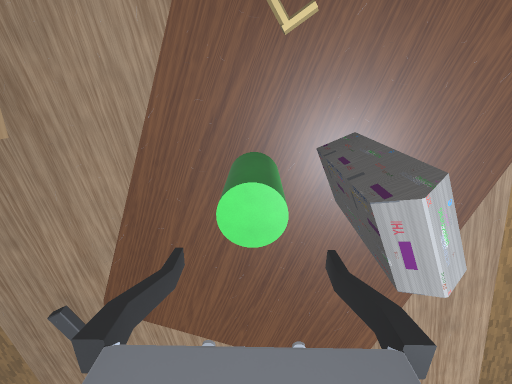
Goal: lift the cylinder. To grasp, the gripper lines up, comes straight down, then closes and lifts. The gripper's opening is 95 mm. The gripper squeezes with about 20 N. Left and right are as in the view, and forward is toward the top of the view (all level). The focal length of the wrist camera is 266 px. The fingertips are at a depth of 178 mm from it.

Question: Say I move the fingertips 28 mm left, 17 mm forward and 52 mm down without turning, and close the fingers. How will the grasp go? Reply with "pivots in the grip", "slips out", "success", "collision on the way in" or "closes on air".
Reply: collision on the way in

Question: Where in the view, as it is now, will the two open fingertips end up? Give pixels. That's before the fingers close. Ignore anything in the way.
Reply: [164, 202] and [278, 204]

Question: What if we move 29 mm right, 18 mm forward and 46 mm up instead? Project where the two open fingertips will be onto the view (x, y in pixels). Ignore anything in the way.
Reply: [216, 279] and [413, 283]

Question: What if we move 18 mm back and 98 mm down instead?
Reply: [210, 215] and [301, 217]

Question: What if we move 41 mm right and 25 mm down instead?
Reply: [247, 237] and [372, 239]

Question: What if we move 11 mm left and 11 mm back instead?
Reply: [169, 269] and [308, 271]

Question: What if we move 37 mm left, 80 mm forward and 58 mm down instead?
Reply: [145, 123] and [269, 125]

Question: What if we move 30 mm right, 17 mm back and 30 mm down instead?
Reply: [233, 252] and [352, 254]

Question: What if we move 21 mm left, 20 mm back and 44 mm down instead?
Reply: [175, 245] and [287, 247]

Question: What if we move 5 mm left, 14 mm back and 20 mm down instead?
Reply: [186, 256] and [312, 258]
